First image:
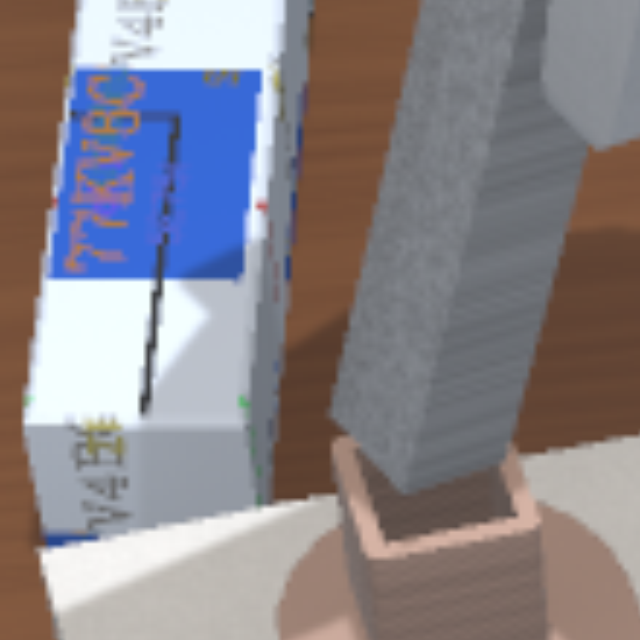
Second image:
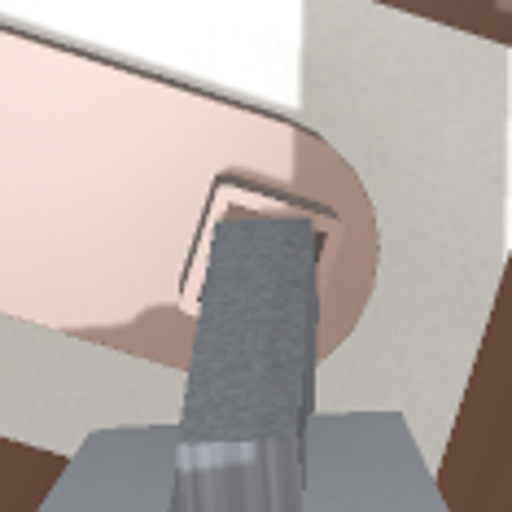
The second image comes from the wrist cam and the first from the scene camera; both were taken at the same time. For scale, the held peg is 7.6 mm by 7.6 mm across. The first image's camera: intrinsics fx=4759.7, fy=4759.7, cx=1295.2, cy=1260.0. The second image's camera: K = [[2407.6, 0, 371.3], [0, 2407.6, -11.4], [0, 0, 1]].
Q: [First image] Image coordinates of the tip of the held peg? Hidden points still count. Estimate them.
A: (417, 437)

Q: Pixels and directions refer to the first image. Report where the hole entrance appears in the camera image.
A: (435, 482)

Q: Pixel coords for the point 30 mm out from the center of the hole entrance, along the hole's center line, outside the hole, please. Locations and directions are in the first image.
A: (395, 102)

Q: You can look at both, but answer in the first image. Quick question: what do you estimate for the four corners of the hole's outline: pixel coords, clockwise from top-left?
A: (353, 449), (485, 423), (518, 517), (384, 543)

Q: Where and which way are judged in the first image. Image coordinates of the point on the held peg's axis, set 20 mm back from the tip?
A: (481, 178)

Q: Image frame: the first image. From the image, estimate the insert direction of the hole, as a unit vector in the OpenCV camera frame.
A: [-0.07, 0.58, 0.81]

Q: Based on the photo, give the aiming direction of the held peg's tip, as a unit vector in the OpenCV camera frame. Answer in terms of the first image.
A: [-0.31, 0.62, 0.72]

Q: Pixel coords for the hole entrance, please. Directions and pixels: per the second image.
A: (262, 266)

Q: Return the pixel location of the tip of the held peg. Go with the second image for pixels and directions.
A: (267, 264)

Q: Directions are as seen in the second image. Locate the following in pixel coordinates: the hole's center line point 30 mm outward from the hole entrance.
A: (280, 326)

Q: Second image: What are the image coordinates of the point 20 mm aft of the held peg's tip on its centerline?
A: (255, 371)

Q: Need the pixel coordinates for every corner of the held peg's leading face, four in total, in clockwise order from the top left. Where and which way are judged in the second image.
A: (214, 221), (312, 215), (319, 307), (222, 312)

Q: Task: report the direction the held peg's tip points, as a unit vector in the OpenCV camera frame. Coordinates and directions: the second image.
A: [0.00, -0.26, 0.96]

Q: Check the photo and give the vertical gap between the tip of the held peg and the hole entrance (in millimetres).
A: 4

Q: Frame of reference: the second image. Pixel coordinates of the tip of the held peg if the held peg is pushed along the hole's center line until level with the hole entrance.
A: (264, 257)

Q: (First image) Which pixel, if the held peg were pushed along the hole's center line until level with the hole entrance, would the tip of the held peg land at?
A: (422, 485)

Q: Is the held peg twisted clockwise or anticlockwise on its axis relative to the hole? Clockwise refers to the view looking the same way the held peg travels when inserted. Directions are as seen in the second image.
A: anticlockwise

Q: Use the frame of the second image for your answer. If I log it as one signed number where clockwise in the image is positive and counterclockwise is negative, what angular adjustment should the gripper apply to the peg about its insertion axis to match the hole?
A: 22°

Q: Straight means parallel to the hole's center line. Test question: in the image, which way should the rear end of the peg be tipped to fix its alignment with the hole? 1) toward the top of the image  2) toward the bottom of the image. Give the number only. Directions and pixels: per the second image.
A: 1

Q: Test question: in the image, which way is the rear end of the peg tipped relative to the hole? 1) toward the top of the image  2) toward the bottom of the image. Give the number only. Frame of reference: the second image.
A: 2

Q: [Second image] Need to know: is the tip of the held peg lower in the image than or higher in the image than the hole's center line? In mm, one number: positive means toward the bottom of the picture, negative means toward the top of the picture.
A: -1

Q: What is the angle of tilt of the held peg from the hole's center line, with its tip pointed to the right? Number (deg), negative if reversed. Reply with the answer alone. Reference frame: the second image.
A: 5

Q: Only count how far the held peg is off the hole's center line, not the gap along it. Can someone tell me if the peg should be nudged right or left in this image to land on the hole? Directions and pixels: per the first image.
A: It should be nudged right.

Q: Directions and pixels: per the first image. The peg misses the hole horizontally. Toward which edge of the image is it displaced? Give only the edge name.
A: left
